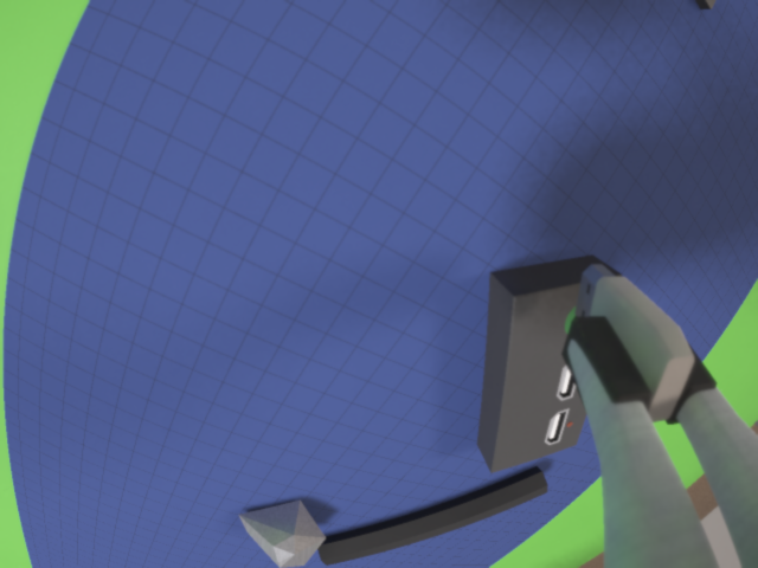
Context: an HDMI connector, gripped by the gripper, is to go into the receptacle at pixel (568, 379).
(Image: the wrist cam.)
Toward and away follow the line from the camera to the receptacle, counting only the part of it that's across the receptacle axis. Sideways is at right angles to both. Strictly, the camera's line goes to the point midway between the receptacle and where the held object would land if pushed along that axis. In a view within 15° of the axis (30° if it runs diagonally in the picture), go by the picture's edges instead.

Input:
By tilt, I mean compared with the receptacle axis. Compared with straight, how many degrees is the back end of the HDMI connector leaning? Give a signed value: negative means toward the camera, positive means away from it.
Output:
-11°
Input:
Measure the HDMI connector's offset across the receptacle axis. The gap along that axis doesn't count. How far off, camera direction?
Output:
29.6 mm too close to the camera.
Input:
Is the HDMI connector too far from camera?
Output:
No
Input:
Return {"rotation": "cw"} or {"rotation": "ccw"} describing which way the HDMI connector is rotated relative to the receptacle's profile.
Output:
{"rotation": "cw"}
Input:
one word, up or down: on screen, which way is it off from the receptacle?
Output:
up
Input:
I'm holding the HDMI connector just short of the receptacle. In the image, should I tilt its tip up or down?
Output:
Down
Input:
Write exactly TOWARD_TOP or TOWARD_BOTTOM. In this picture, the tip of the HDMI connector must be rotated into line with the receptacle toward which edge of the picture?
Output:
TOWARD_BOTTOM
